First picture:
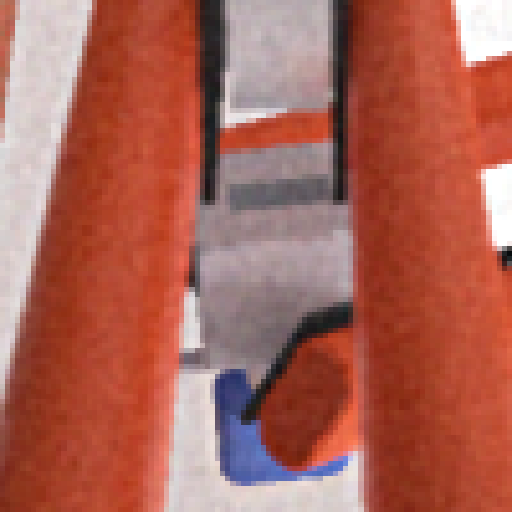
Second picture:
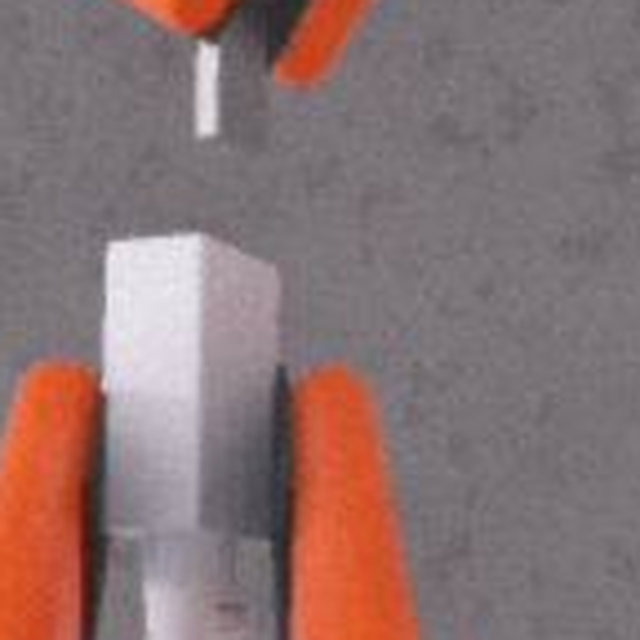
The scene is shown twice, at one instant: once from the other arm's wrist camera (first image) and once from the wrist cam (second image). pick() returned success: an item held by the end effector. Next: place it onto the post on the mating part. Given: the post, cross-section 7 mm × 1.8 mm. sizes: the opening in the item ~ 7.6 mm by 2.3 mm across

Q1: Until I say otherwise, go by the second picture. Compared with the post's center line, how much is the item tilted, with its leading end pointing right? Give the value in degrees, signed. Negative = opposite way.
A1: 0
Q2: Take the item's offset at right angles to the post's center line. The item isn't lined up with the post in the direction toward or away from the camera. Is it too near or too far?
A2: Too far
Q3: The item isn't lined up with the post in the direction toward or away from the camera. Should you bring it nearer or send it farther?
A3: Nearer
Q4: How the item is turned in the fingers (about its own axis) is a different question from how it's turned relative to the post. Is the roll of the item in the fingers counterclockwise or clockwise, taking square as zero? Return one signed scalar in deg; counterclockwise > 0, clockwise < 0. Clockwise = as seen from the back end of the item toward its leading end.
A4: 28
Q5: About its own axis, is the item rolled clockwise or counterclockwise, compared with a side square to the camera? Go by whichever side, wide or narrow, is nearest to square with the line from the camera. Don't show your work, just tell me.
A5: Counterclockwise
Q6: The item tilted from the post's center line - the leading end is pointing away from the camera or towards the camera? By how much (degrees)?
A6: 0 deg
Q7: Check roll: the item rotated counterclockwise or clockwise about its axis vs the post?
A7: Clockwise
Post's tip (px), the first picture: (280, 99)
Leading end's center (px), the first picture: (278, 193)
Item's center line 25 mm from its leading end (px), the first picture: (281, 332)
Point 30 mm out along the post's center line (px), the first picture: (283, 280)
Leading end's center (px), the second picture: (195, 255)
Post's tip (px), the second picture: (231, 145)
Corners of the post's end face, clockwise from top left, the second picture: (196, 136), (215, 133), (265, 154), (247, 157)
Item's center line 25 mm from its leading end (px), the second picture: (188, 577)
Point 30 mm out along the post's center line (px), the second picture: (223, 531)
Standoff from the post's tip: 8.4 mm
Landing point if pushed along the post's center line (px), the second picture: (198, 152)
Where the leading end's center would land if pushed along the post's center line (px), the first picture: (277, 138)
